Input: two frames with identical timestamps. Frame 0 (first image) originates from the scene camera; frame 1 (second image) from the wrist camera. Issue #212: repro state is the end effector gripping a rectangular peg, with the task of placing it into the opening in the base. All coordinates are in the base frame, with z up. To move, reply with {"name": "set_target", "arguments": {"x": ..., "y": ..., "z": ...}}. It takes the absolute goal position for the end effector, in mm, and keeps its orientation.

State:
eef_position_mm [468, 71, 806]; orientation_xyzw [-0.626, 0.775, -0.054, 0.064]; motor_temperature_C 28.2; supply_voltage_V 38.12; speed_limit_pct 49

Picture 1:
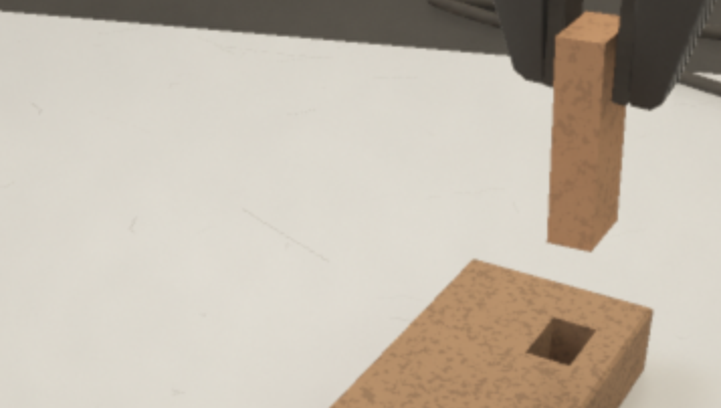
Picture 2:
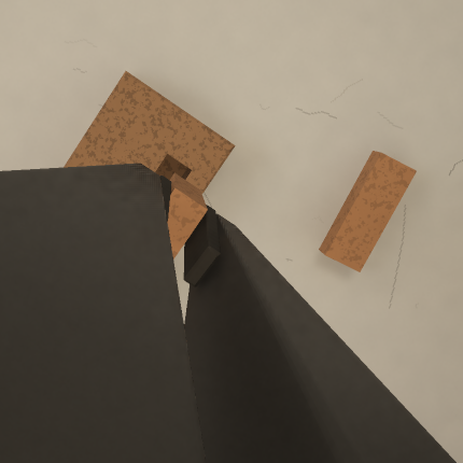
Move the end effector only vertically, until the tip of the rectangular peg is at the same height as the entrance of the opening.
{"name": "set_target", "arguments": {"x": 468, "y": 71, "z": 786}}
